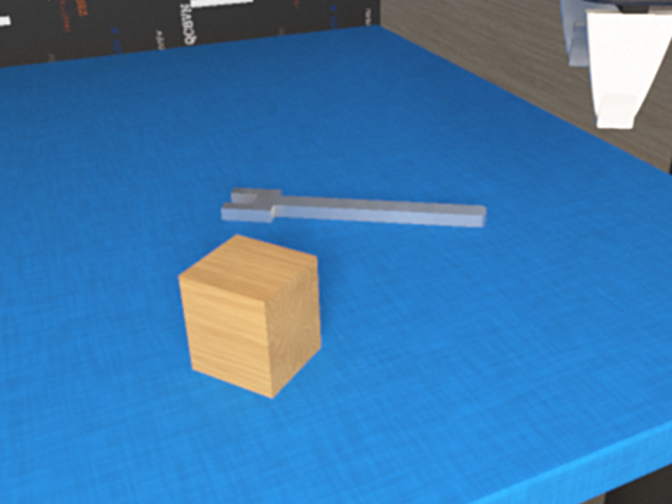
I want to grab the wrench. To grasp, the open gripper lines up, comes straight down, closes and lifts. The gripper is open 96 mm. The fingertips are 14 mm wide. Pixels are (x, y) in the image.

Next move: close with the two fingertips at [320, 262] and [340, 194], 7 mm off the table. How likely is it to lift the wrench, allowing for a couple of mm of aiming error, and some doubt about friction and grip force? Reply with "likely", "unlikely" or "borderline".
borderline
